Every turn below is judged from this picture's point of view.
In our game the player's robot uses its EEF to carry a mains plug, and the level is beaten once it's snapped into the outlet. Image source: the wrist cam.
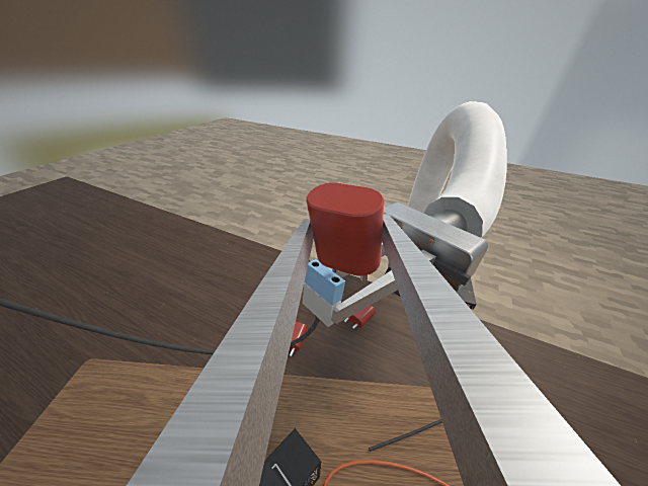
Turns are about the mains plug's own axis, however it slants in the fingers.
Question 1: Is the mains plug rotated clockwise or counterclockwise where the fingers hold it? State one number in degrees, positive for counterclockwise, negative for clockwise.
-25
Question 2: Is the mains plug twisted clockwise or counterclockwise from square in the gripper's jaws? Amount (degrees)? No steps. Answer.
Clockwise, 25 degrees
